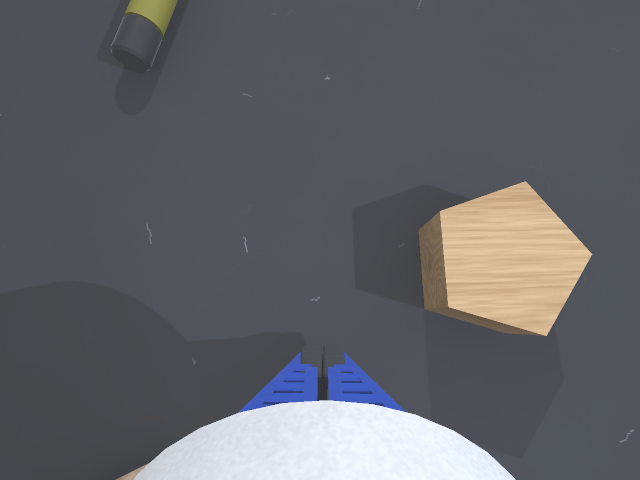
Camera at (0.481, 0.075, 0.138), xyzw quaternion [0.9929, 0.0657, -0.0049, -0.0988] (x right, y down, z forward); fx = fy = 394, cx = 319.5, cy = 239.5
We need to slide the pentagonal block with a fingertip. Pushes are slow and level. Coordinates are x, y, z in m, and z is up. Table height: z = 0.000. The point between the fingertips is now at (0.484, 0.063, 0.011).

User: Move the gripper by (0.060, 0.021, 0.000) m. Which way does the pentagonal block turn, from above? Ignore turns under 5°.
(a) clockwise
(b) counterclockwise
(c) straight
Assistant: b
